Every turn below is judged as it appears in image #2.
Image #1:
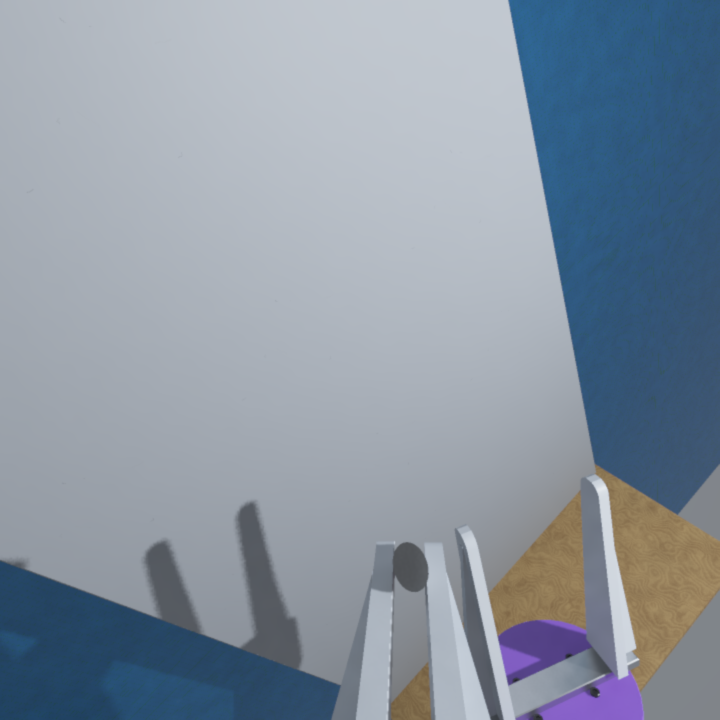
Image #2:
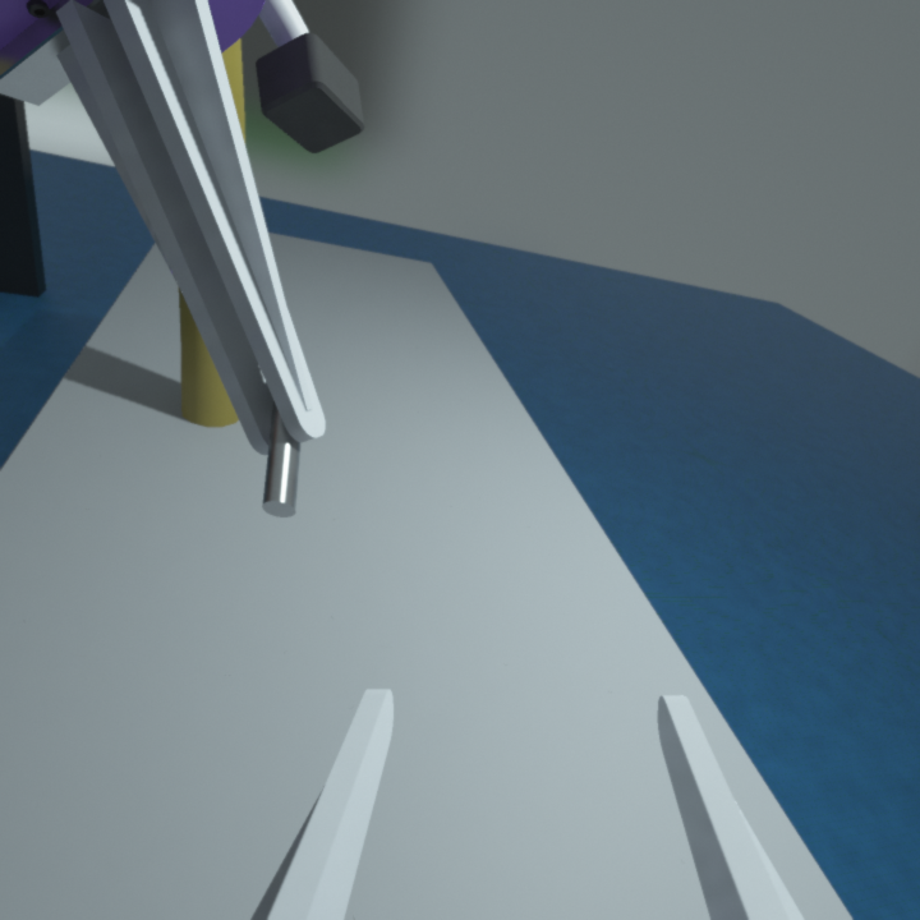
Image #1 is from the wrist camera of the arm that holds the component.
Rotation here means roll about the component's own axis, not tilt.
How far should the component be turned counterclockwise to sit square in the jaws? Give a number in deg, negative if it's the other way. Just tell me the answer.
18
